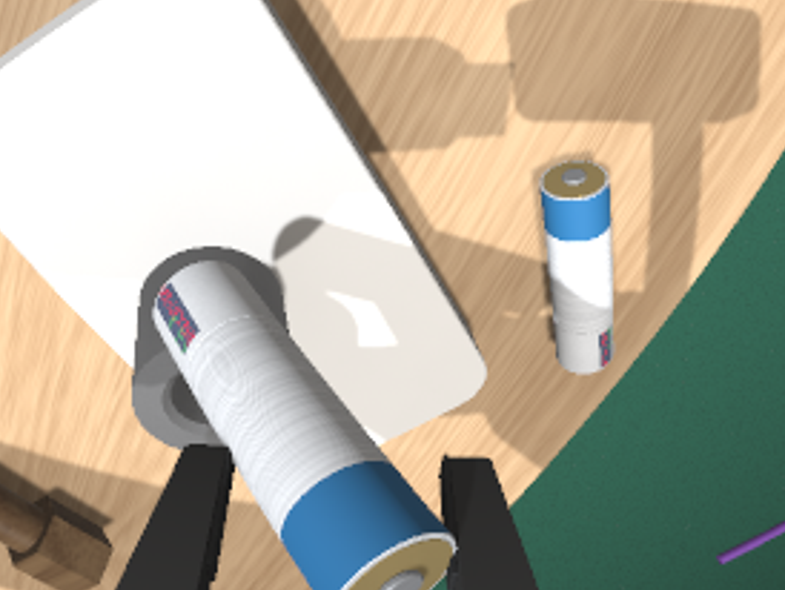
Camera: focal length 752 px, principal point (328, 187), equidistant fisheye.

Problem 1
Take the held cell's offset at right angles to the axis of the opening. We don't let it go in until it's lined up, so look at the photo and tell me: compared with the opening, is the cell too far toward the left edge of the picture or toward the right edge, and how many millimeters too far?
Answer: Toward the left edge, 2.1 mm

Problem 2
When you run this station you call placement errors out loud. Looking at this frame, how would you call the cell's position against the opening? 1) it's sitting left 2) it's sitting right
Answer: 1

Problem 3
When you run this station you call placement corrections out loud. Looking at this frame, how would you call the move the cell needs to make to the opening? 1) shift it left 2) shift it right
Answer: 2

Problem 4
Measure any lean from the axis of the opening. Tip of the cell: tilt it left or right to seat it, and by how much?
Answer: Right by 20°

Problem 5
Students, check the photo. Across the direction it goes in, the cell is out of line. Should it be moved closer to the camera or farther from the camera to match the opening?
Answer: Farther

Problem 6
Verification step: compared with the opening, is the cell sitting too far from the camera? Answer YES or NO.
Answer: NO

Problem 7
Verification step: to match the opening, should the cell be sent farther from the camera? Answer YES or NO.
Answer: YES

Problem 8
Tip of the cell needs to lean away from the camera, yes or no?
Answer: No
